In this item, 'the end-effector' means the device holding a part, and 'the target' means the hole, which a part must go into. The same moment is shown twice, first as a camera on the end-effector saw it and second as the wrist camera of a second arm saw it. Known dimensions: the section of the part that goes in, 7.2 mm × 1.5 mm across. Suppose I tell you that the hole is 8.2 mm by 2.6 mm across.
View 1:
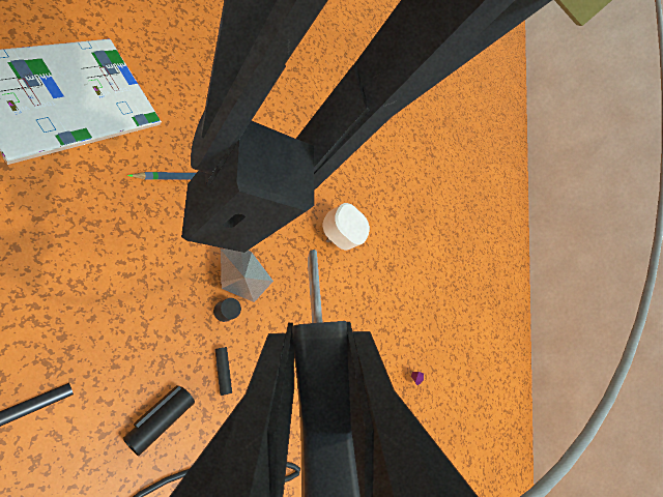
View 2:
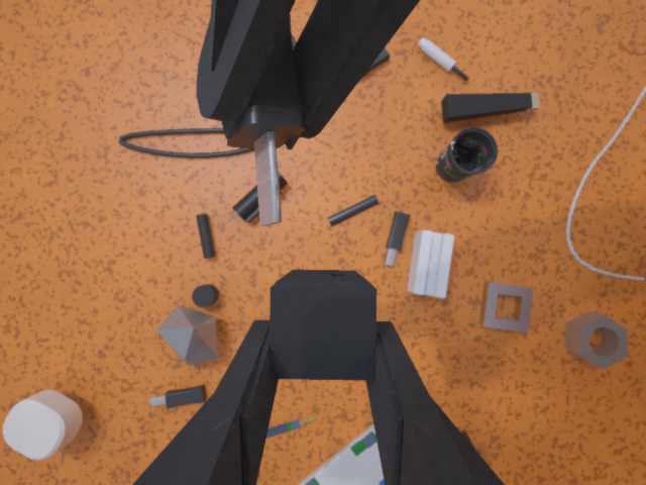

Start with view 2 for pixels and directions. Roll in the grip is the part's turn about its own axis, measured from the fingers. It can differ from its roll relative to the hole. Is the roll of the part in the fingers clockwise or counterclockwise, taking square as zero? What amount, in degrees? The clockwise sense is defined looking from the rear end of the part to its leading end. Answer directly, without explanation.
clockwise, 5°

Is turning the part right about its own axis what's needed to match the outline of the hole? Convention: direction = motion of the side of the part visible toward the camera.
no

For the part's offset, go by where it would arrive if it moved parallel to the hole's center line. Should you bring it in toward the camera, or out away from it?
Out away from it

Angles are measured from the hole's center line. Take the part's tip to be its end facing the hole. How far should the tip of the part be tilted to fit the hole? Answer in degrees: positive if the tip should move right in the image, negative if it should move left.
-5°

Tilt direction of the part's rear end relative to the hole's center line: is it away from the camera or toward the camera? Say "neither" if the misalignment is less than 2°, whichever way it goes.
neither

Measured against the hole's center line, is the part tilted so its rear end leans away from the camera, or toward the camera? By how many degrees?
away, 1°
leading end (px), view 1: (311, 254)
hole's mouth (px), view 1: (234, 221)
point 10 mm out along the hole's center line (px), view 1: (231, 263)
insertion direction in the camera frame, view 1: [-0.02, -0.93, 0.35]
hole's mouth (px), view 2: (338, 275)
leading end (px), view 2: (270, 224)
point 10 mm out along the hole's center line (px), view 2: (338, 226)
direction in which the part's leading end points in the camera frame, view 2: [0.08, 1.00, -0.02]
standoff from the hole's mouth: 10 mm
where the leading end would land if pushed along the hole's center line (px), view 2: (269, 280)
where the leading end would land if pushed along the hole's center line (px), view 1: (311, 213)
